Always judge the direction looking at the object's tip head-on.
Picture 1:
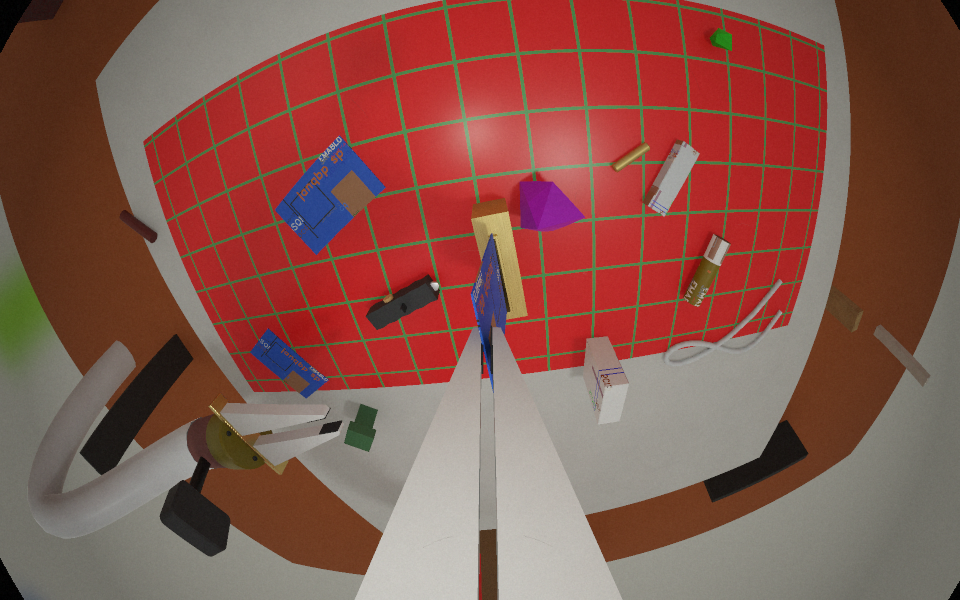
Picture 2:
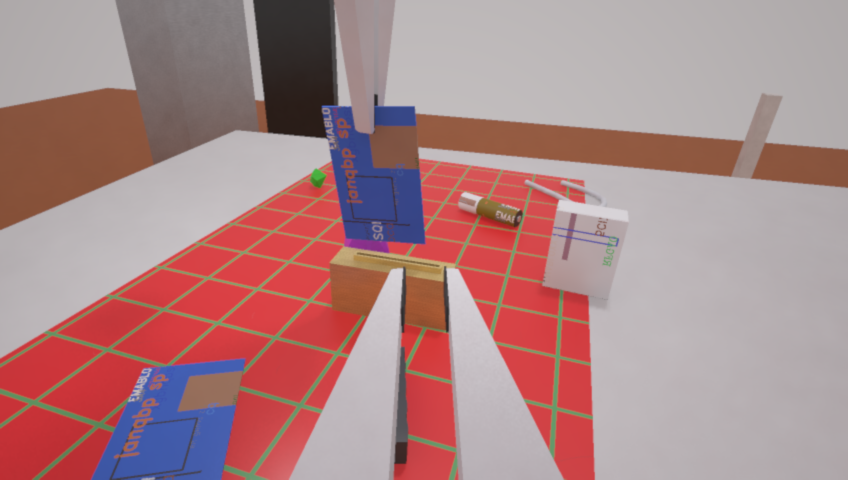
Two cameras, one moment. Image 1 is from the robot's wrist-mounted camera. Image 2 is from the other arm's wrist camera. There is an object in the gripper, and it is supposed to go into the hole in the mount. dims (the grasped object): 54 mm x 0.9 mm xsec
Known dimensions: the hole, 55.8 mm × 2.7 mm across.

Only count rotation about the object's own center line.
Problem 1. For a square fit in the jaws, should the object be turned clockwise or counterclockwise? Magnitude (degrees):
10° counterclockwise
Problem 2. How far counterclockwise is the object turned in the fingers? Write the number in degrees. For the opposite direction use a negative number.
-10
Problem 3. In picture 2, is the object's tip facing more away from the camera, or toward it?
Away
